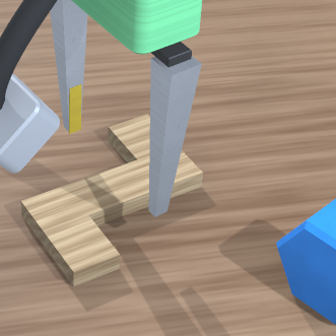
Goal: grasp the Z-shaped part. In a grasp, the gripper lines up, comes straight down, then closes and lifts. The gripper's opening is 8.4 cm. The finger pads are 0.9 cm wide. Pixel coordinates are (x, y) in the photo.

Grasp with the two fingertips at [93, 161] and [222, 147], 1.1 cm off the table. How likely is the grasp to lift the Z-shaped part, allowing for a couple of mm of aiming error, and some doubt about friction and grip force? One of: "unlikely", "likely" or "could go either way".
could go either way
